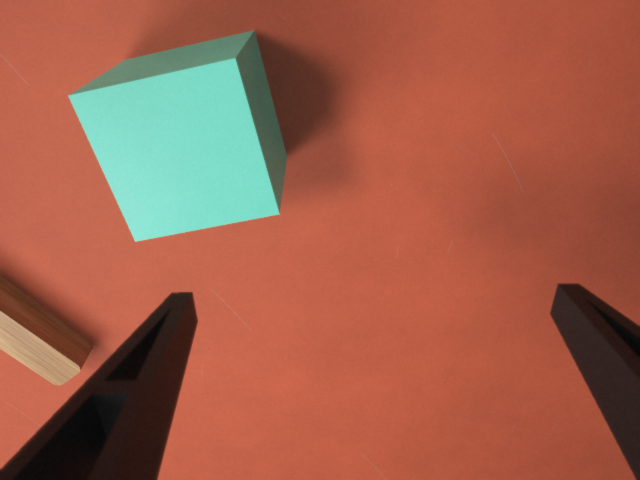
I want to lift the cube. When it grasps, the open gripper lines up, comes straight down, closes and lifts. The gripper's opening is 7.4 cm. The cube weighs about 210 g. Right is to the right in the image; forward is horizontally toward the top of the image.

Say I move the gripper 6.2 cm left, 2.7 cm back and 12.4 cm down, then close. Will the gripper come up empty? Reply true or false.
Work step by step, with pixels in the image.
Open fingertips: [121, 181] and [287, 177]
Their height above the table: 3.6 cm
Way in: clear.
The fingers overlap it by 2.6 cm from their tips.
Width at the pads: 6.4 cm
Once gripped, the pads press on it about 5° from head-on.
Weight: about 210 g
Center of mass: [197, 132], 2.0 cm horizontally from the middle of where it's gripped
The pads can hold that.
Answer: false
